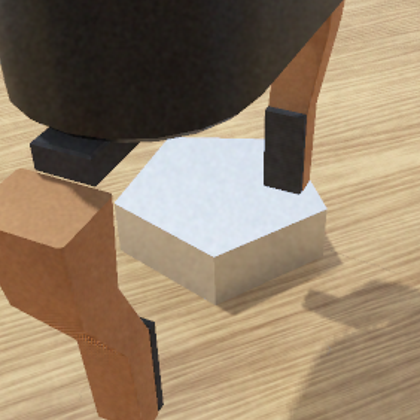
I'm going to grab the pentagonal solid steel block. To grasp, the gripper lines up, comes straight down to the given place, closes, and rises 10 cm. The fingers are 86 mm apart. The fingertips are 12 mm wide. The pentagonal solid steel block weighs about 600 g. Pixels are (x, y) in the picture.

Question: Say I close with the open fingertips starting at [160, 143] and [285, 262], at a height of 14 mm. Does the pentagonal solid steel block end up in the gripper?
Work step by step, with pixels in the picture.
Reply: Way in: clear.
The fingers overlap it by 8 mm from their tips.
Width at the pads: 69 mm
Once gripped, the pads press on it head-on.
Weight: about 600 g
Center of mass: [222, 209], 3 mm horizontally from the middle of where it's gripped
The pads can hold that.
Answer: Yes.
